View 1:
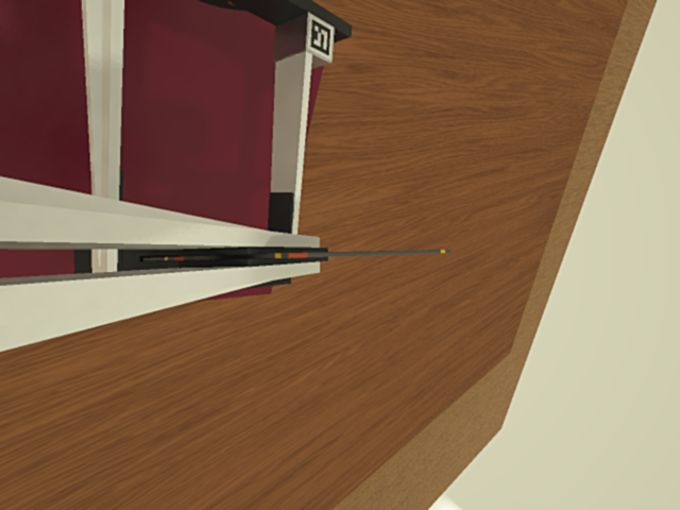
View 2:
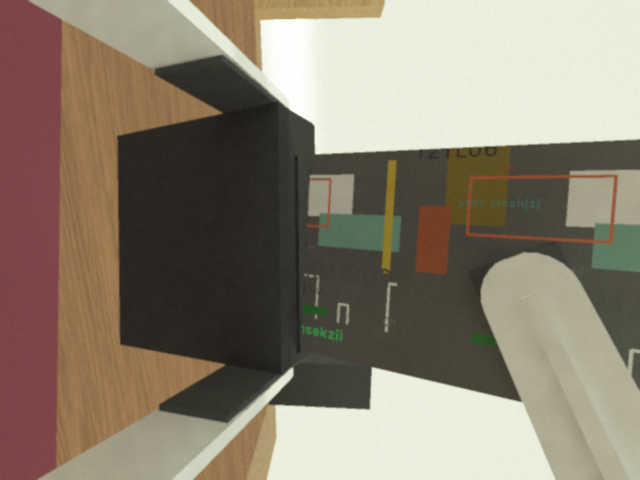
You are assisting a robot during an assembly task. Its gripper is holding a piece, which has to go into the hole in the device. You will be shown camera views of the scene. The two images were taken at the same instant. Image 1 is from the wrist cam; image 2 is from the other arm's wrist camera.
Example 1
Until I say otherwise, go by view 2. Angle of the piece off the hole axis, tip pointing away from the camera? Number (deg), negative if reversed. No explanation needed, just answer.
0

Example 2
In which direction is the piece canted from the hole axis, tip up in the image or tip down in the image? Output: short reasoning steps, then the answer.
Tip at (306, 253)
50 mm back along its center line: (511, 272)
If it were straight, that would be at (512, 255)
The difference has a component of 17.4 px down in the image
At about 4.7 px/mm, that's 17.4 / 4.7 = 3.7 mm
Its back end leans asin(3.7 / 50) = 4° that way, so its tip points up in the image
So: up
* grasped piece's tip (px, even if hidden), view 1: (218, 257)
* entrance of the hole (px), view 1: (213, 256)
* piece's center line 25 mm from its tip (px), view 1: (250, 256)
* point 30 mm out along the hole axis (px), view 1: (258, 256)
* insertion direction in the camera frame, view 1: [-0.73, 0.02, 0.68]
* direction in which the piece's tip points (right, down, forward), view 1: [-0.68, 0.02, 0.73]
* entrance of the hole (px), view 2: (297, 254)
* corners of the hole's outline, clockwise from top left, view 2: (294, 156), (297, 157), (300, 350), (296, 352)
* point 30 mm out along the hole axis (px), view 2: (405, 255)
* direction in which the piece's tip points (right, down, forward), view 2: [-0.89, -0.06, 0.45]
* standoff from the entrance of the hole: 2.7 mm
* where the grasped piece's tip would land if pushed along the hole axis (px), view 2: (297, 253)
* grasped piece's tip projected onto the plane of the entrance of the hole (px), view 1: (214, 257)

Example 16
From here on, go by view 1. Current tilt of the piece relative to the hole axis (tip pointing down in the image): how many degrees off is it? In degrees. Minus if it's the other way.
0
